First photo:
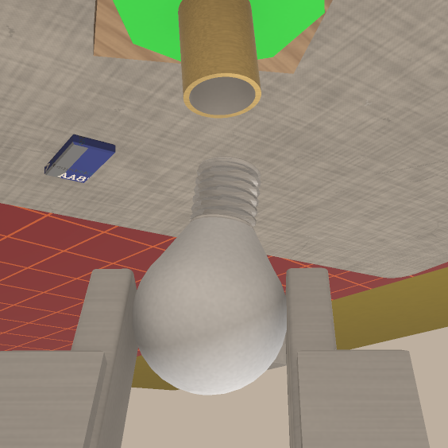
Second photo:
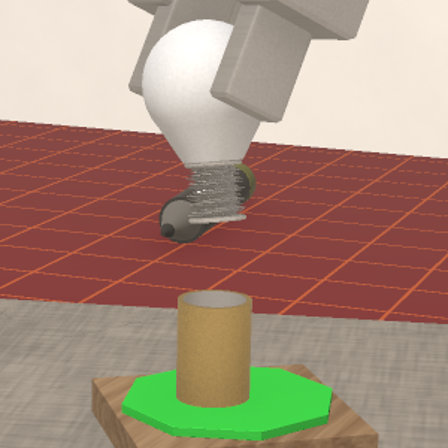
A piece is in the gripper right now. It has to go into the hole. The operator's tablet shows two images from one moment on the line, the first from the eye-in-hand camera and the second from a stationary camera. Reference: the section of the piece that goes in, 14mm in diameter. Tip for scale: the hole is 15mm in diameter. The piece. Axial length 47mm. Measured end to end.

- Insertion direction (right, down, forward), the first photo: [-0.09, -0.92, 0.38]
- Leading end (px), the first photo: (229, 170)
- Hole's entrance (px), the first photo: (222, 96)
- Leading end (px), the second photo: (217, 221)
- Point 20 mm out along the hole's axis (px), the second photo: (216, 216)
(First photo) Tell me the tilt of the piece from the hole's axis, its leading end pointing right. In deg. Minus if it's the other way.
11
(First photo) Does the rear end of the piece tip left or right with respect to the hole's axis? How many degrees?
11° left
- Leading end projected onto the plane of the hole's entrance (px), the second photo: (216, 299)
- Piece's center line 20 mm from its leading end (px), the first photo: (218, 258)
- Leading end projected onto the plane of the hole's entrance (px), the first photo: (223, 96)
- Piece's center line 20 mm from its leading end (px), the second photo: (211, 135)
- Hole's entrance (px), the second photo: (214, 299)
